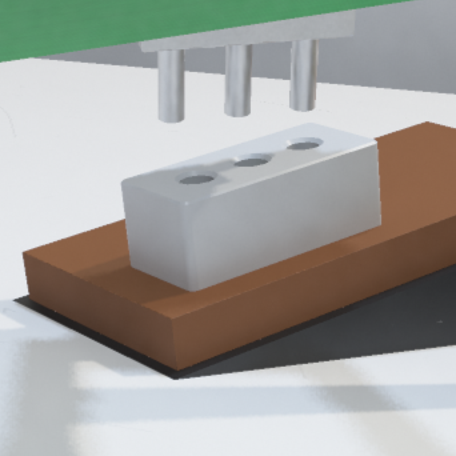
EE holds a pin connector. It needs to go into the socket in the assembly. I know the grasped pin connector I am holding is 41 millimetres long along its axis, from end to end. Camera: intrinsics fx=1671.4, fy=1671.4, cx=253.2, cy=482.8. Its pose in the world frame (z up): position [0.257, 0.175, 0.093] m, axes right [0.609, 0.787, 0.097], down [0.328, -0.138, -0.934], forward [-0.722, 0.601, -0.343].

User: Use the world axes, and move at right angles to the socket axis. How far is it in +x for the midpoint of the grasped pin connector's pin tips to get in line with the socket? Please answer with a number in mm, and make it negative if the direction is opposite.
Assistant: 3
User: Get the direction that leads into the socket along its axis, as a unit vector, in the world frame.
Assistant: [0.00, 0.23, -0.97]
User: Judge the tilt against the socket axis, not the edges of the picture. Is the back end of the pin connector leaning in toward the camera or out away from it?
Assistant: toward
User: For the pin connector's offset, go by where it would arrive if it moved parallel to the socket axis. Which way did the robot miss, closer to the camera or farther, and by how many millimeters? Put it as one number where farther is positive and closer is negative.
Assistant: +2 mm
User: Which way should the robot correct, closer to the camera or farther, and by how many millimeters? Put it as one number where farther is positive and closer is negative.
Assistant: -2 mm
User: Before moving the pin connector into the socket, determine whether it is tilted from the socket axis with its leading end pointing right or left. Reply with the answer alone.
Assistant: left
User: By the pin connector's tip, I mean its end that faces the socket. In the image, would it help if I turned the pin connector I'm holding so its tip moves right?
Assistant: Yes
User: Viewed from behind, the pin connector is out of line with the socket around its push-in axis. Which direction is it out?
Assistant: Clockwise
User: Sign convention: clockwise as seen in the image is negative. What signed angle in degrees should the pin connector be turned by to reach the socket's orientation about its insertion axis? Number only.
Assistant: 22
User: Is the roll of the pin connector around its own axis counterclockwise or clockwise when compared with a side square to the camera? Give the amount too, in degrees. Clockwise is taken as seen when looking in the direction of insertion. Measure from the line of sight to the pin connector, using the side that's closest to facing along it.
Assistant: 16 degrees counterclockwise
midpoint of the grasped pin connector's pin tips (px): [237, 111]
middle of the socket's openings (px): [250, 160]
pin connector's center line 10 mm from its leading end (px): [238, 57]
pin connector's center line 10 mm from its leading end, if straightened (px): [232, 55]
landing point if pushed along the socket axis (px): [241, 157]
